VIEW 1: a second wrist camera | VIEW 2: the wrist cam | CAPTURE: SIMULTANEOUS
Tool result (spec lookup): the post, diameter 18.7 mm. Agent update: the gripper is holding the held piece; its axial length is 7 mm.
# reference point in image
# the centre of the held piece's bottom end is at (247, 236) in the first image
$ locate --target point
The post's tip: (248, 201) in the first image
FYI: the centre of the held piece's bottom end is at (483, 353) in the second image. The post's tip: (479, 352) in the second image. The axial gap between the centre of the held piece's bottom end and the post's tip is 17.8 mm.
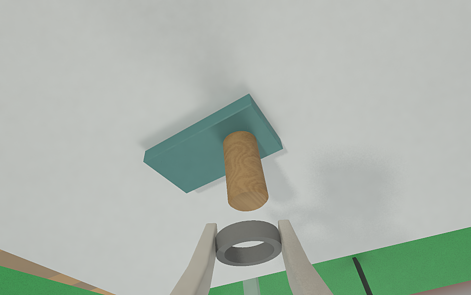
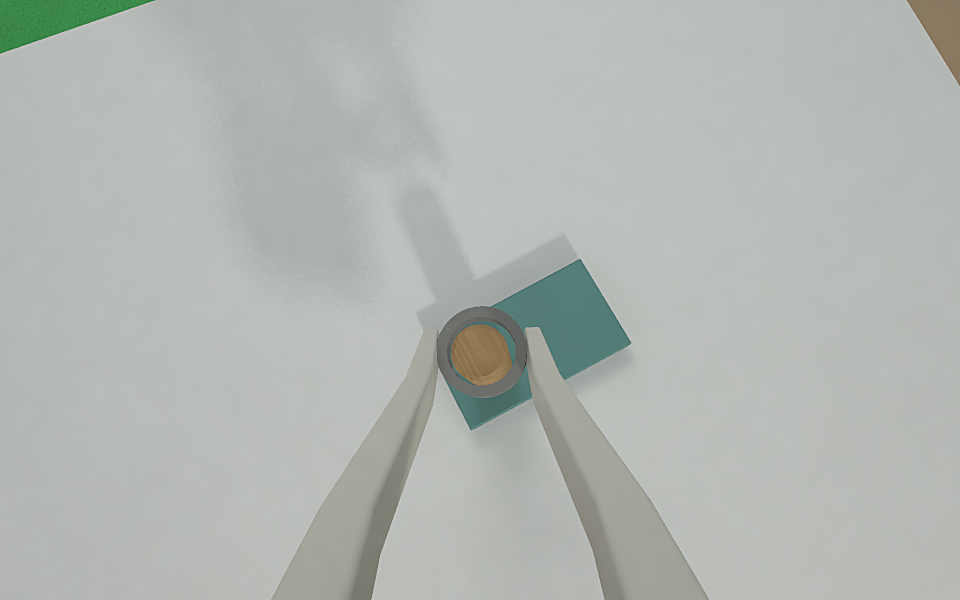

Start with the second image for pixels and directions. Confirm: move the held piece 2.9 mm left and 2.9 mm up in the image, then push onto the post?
Yes. It's already straight, so go ahead.
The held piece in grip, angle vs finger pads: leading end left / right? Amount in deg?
5° right
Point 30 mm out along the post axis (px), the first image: (259, 269)
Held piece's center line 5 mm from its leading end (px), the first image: (248, 248)
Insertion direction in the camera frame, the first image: [-0.09, -0.71, 0.70]
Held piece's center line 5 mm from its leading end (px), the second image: (481, 351)
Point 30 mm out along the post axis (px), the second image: (468, 337)
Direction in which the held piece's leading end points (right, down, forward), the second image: [0.09, 0.22, 0.97]
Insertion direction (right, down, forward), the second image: [0.09, 0.22, 0.97]
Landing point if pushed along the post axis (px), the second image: (487, 360)
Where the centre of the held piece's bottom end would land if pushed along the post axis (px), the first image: (242, 199)
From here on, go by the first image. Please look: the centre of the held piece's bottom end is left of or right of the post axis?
Left
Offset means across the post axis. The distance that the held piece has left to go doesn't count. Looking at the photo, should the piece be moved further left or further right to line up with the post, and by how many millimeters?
Further right, 2.7 mm
